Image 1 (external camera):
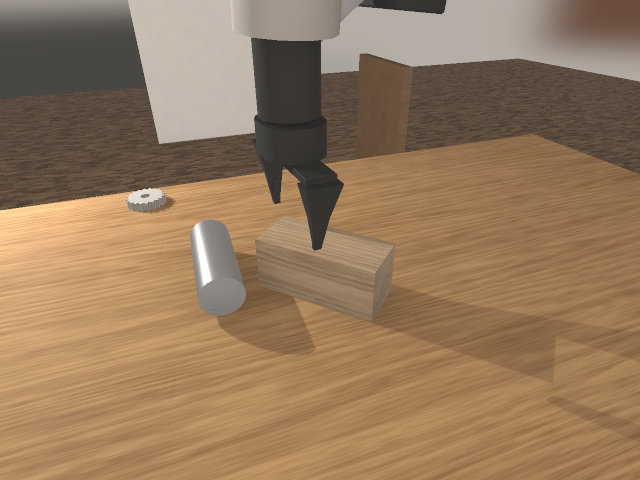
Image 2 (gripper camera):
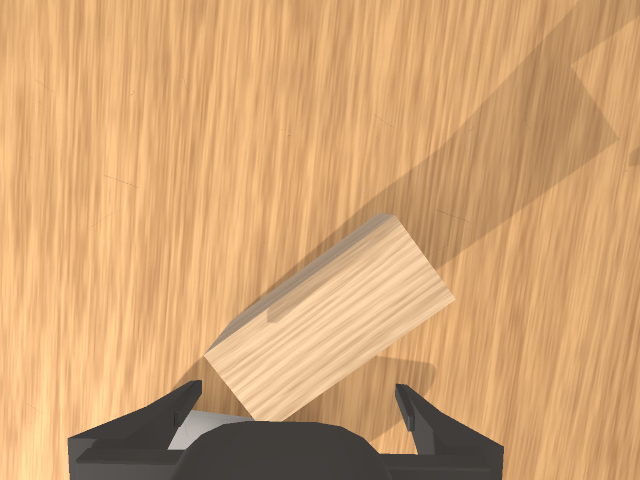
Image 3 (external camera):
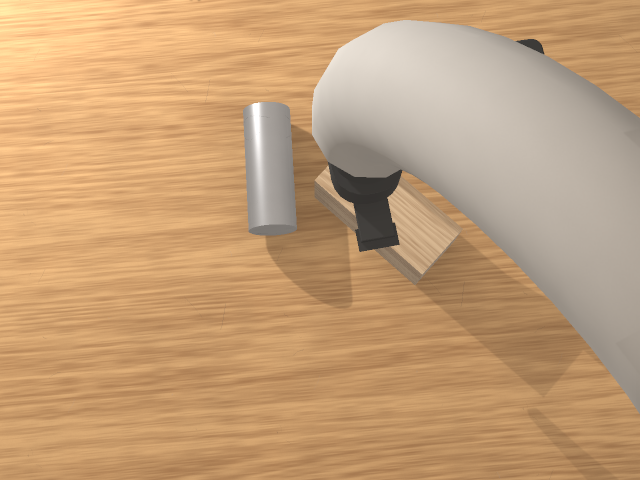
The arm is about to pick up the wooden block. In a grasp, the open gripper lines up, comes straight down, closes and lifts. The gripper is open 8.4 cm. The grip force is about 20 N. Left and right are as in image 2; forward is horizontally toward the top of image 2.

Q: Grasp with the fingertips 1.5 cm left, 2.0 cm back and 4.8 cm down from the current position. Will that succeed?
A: No
